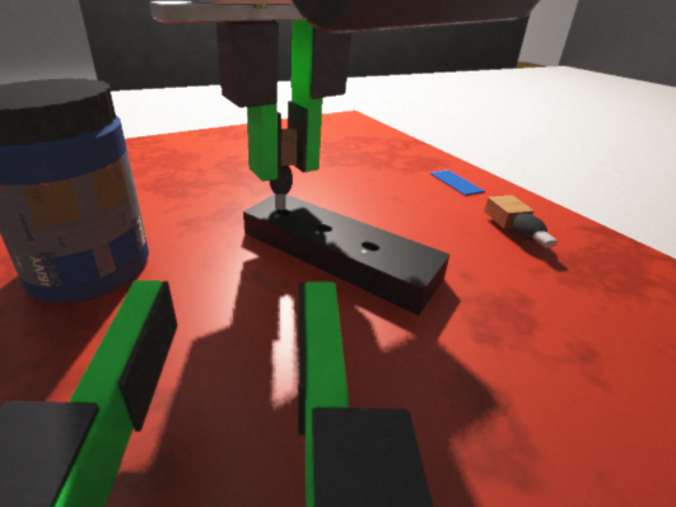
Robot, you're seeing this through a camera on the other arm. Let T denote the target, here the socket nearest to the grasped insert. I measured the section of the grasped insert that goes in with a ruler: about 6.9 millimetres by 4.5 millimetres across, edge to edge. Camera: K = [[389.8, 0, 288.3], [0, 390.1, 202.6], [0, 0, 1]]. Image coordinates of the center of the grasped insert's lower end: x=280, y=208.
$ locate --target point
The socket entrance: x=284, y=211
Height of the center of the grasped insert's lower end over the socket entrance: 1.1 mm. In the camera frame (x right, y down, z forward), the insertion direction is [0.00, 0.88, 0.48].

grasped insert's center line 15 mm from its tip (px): x=280, y=179
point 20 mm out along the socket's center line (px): x=283, y=176
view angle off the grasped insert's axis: 79°
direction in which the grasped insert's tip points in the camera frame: [-0.02, 0.98, 0.17]
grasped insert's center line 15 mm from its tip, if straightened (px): x=280, y=182
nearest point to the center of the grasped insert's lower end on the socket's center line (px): x=284, y=210
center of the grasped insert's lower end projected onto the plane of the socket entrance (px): x=280, y=210

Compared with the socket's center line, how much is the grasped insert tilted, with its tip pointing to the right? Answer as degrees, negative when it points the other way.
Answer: -2

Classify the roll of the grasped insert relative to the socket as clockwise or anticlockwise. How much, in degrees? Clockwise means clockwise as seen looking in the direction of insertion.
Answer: Hard to tell from this view: somewhere between 32° clockwise and 13° anticlockwise. A closer look or another angle would help.

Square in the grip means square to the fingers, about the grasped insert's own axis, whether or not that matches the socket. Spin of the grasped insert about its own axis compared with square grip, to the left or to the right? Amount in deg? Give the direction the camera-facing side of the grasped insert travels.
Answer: Can't tell exactly from this view: somewhere between 16° left and 29° right. A closer look or another angle would help.

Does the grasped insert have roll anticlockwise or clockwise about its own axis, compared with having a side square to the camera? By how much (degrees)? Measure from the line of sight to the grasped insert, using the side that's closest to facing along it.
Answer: Unclear from this view: somewhere between 16° anticlockwise and 61° anticlockwise. I'd look again from closer, or from another side.

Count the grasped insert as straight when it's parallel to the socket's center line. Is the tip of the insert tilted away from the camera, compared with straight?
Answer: No
